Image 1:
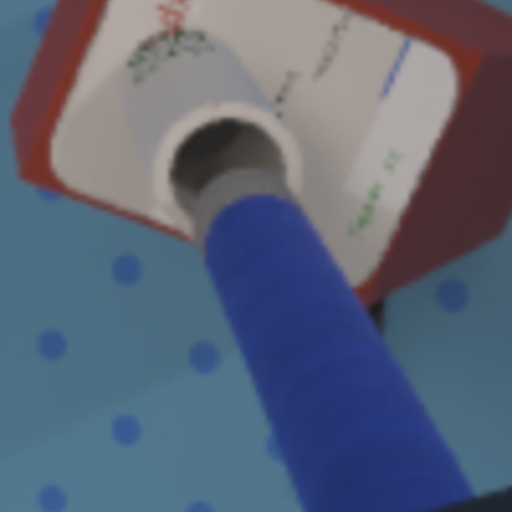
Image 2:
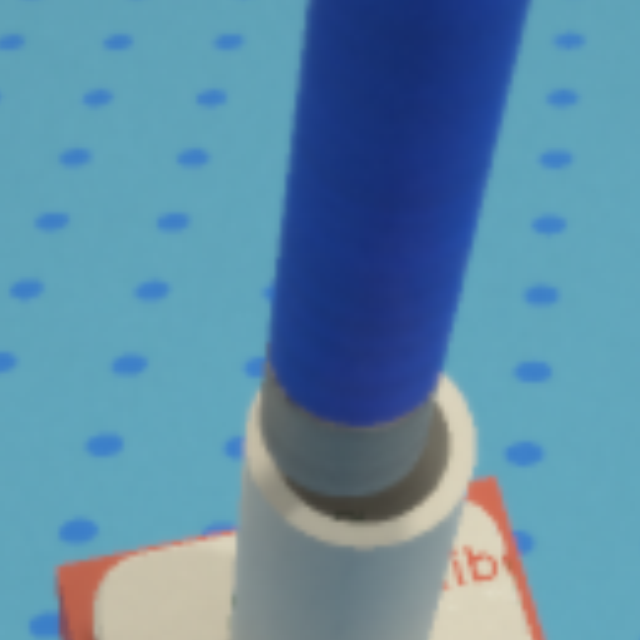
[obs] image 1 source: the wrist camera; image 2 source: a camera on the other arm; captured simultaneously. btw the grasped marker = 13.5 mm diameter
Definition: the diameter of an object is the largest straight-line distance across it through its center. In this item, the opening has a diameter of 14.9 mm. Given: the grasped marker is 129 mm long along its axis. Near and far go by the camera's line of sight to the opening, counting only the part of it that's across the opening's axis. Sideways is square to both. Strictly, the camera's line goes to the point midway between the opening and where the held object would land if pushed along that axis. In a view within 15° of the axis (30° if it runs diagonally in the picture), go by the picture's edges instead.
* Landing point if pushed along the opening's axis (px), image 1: (235, 199)
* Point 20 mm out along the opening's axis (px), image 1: (252, 222)
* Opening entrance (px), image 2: (360, 440)
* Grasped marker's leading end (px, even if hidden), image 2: (342, 426)
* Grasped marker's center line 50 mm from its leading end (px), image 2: (407, 60)
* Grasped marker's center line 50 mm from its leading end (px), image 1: (317, 360)
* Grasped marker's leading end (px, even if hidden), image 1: (245, 218)
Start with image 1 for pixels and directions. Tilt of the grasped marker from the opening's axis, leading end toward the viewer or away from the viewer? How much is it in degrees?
Away, 1°
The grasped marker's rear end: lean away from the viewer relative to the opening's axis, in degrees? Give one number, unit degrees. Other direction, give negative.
-1
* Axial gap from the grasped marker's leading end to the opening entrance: 8.2 mm
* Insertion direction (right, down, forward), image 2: [-0.03, 0.43, 0.90]
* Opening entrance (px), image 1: (228, 174)
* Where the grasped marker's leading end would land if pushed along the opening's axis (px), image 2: (335, 470)
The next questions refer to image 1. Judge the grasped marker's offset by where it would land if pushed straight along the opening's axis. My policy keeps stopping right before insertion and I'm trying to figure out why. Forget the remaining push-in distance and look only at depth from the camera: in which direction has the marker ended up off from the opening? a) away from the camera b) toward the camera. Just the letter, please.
a
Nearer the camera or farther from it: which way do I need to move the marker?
Nearer the camera.
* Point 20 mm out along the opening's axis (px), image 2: (380, 325)
